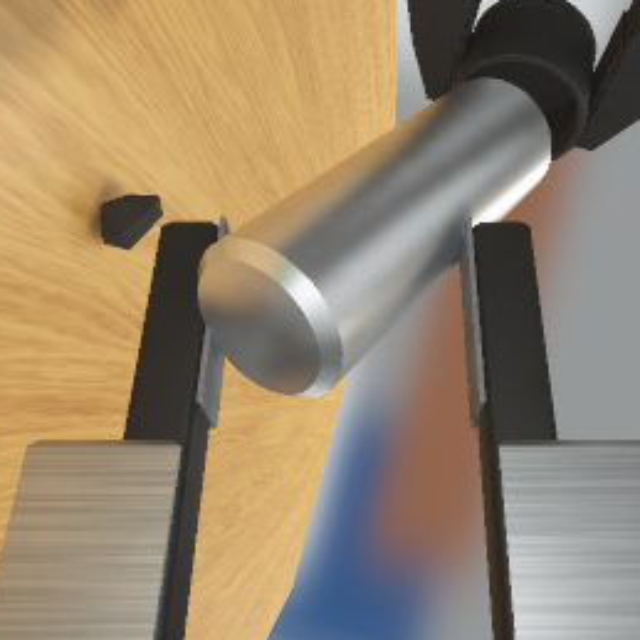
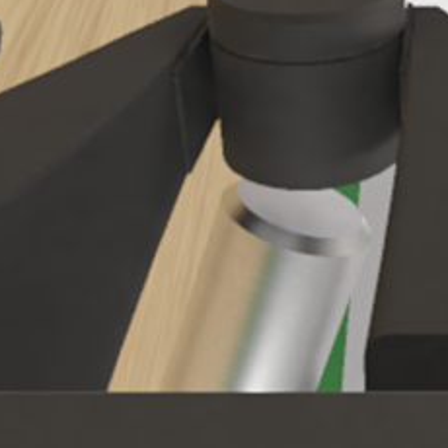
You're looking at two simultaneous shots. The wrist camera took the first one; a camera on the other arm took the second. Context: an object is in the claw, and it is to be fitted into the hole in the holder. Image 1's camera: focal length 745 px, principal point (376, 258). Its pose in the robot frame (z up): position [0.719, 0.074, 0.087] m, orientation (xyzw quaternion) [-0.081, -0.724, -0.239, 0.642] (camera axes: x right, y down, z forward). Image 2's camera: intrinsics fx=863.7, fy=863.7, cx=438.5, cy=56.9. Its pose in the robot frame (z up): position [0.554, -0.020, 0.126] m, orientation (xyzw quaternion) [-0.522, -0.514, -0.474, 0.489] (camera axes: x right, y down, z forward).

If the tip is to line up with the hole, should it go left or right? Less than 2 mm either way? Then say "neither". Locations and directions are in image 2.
Right
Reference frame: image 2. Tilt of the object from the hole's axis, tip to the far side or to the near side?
Far side
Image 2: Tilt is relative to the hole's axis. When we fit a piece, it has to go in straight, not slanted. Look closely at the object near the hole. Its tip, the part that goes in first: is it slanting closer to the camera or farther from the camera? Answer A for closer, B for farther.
B
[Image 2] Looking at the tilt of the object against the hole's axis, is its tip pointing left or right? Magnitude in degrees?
Right, 20.6°
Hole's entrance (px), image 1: (514, 115)
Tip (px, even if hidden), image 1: (496, 136)
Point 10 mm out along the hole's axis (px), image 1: (506, 145)
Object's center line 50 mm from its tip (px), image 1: (350, 253)
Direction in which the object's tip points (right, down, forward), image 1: [0.54, -0.46, 0.70]
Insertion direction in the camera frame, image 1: [0.28, -0.71, 0.64]
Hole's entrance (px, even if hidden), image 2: (315, 144)
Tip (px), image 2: (301, 203)
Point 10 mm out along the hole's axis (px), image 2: (319, 200)
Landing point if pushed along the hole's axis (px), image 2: (297, 148)
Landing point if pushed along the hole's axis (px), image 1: (504, 106)
